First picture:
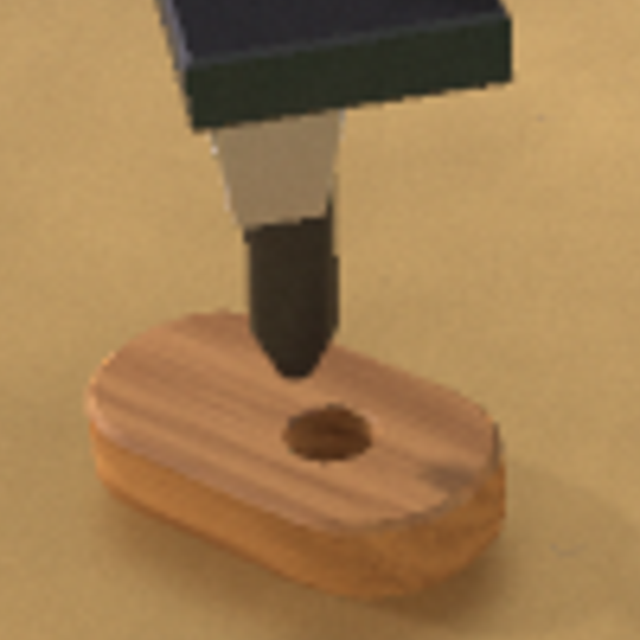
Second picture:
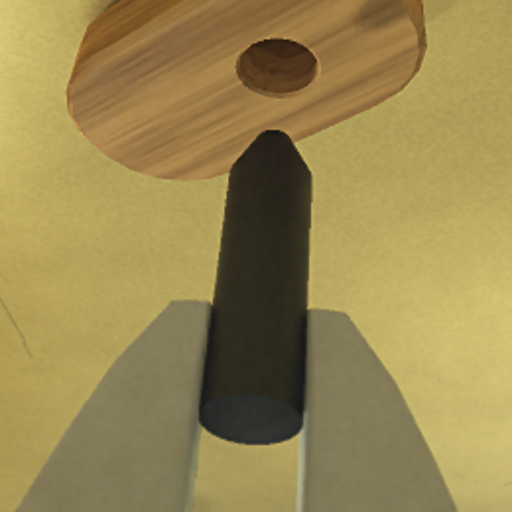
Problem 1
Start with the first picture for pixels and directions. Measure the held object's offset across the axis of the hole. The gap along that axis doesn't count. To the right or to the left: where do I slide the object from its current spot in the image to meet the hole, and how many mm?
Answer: To the right, 2.9 mm
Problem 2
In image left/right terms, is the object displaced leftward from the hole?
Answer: Yes
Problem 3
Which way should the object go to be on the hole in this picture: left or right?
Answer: right
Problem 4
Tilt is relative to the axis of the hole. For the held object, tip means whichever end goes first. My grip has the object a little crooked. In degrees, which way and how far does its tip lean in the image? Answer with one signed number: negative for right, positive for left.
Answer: 3°
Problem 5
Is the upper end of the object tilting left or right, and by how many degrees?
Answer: Right, 3 degrees
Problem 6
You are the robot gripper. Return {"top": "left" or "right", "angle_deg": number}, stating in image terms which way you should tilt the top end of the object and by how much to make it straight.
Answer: {"top": "left", "angle_deg": 3}
